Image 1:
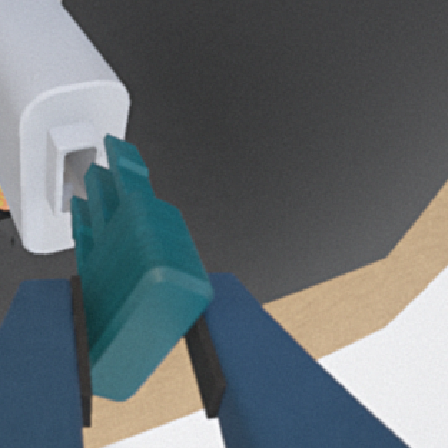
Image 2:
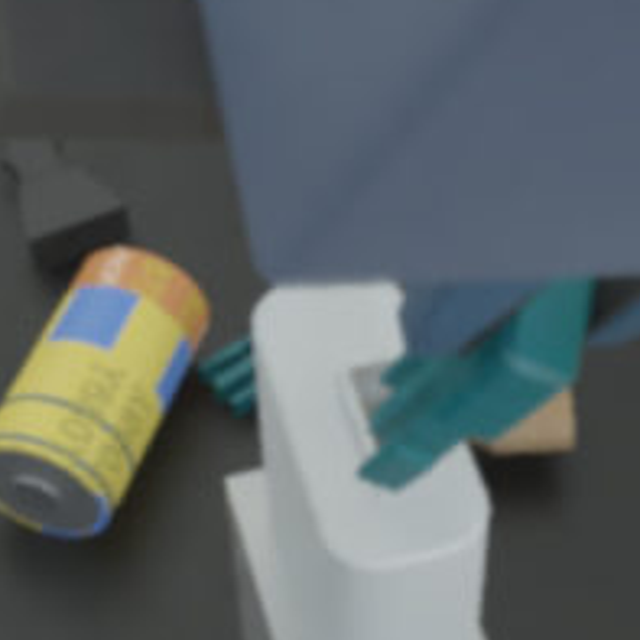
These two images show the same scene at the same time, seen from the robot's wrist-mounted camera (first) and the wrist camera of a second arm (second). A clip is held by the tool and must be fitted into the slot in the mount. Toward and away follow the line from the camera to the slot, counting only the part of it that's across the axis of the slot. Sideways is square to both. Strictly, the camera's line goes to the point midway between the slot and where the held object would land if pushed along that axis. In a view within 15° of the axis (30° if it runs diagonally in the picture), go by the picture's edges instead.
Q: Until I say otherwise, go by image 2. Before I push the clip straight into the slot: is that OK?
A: No. Swing the clip's back end 23° left and 15° to the far side, pivoting on its leading end. Roll it 27° counterclockwise, as seen from its back end. Shift the clip 7.0 mm to the far side. Then slide it straight in.

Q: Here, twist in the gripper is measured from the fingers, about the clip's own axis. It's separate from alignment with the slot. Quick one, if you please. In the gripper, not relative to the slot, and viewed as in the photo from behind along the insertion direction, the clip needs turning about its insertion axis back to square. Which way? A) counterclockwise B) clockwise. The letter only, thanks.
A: A

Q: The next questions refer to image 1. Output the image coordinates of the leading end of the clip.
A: (101, 174)

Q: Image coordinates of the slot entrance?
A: (78, 181)

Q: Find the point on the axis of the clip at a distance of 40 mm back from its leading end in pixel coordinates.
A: (136, 327)

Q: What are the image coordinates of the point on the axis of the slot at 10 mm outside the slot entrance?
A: (98, 220)

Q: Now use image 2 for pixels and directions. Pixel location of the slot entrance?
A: (388, 412)

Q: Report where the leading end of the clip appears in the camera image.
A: (389, 432)

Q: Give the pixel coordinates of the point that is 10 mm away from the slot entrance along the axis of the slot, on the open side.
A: (389, 363)

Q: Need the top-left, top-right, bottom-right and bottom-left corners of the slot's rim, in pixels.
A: (345, 368), (392, 357), (433, 459), (384, 471)

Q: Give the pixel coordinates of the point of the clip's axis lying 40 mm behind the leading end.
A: (541, 301)

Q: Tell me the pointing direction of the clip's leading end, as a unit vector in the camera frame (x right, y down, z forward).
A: [-0.43, 0.40, 0.81]

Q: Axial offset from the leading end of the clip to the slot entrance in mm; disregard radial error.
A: 5.2 mm

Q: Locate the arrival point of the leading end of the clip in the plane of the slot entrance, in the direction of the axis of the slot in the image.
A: (389, 456)

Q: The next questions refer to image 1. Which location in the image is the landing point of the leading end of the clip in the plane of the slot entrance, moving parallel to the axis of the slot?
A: (90, 154)

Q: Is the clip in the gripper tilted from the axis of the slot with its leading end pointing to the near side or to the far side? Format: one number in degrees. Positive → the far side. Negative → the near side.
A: 26

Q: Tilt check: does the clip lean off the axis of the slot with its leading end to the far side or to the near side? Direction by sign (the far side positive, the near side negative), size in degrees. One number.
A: 26
